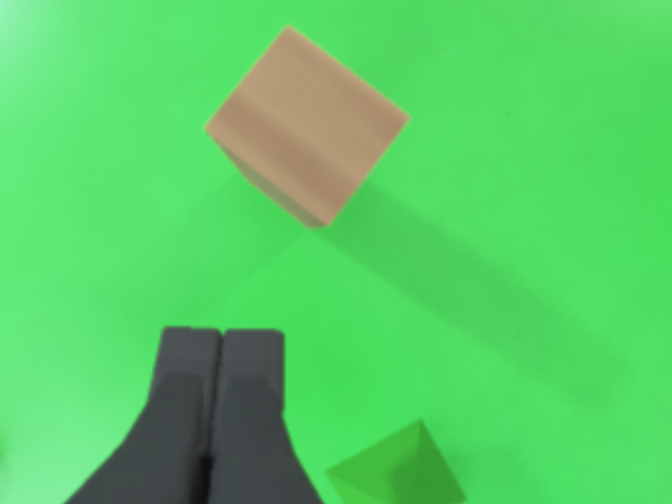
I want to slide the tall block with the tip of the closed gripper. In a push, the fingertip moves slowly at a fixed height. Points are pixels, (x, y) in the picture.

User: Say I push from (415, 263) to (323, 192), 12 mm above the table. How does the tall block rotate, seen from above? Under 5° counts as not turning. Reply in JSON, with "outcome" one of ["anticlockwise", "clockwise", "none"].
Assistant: {"outcome": "none"}

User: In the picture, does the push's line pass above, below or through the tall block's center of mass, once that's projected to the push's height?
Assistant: Through it

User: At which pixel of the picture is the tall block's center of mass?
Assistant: (301, 160)

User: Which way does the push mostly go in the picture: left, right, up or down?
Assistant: left
